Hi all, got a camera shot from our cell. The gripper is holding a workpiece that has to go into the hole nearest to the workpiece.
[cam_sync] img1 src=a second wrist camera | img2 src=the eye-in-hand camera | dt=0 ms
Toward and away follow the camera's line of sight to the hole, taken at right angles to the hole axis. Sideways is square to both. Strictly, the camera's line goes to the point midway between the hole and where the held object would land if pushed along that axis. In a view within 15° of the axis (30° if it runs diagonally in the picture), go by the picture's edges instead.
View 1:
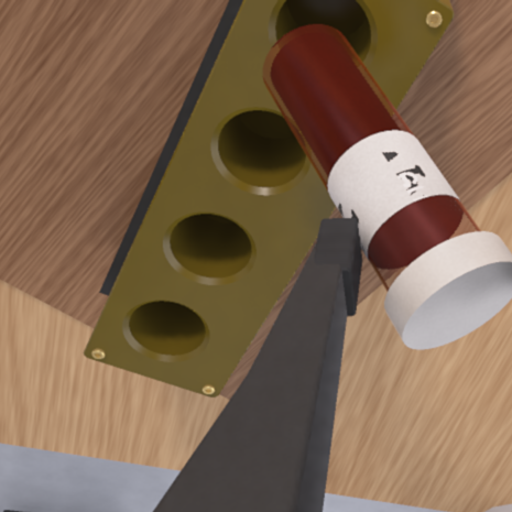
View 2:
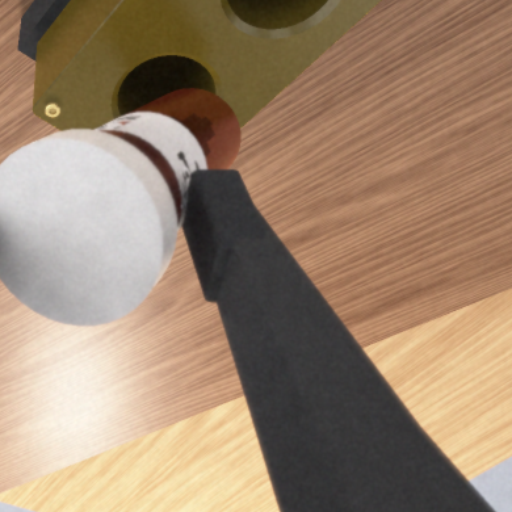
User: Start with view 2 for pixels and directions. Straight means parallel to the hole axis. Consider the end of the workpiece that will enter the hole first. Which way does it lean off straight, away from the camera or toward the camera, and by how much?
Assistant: Away from the camera, 28°
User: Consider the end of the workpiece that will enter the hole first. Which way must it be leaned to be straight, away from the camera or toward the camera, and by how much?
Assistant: Toward the camera, 28°
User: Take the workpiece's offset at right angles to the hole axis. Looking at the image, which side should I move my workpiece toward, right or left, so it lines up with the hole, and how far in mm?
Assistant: Left, 4.5 mm
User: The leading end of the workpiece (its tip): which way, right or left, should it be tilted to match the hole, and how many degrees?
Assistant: Left, 15°
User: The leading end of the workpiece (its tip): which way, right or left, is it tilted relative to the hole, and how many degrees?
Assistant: Right, 15°
